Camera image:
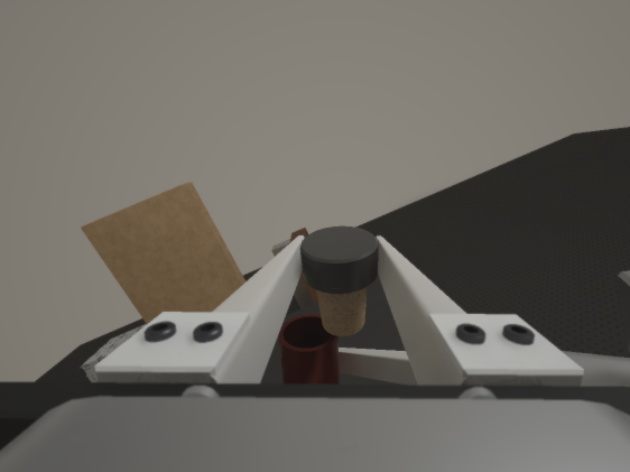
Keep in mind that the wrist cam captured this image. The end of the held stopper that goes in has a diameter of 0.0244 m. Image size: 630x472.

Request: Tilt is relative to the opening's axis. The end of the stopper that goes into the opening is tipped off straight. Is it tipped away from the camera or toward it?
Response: away
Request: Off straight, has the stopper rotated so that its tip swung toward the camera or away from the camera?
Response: Away from the camera
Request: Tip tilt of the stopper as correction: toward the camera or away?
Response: As correction, the tip should be tilted 7° toward the camera.
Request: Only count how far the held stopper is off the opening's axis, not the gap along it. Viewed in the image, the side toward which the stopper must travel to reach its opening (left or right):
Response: Left
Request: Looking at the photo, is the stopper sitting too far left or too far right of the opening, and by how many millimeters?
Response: Too far right, 17.8 mm
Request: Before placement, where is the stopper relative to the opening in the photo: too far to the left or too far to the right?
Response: It's too far to the right.
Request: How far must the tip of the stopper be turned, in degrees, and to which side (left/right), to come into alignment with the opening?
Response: 2 degrees, left
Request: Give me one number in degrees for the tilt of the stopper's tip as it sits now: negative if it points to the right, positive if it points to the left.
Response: -2°
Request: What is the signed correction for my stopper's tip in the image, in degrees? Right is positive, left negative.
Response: -2°
